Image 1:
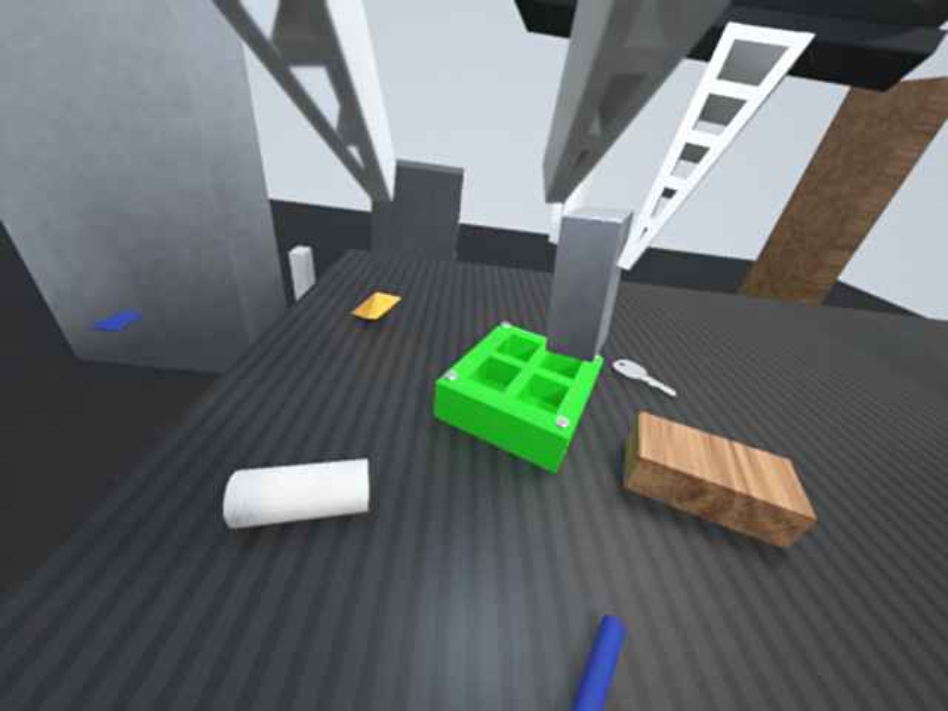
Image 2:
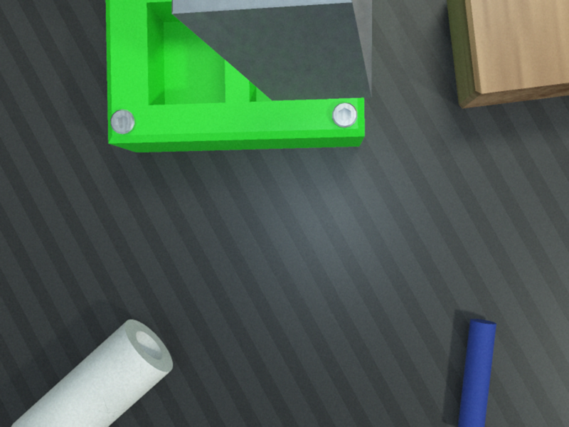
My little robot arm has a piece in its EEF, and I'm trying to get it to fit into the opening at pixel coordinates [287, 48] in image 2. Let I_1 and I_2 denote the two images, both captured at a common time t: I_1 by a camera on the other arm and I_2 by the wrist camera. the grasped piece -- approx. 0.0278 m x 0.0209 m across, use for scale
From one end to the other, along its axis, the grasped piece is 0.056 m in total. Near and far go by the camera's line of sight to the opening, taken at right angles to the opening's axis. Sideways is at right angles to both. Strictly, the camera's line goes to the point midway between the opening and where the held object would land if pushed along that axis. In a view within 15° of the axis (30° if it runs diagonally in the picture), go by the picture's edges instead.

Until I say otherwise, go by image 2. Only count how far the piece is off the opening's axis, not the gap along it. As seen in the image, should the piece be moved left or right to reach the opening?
Left
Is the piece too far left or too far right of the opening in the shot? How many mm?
Right, 8.4 mm
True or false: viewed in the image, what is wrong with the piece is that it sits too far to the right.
True
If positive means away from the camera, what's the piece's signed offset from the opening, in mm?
-8.9 mm
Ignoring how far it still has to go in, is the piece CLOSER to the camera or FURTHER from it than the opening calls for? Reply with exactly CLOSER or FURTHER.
CLOSER
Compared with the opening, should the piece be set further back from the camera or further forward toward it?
Further back
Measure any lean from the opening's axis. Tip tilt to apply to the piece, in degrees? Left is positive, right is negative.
+7°
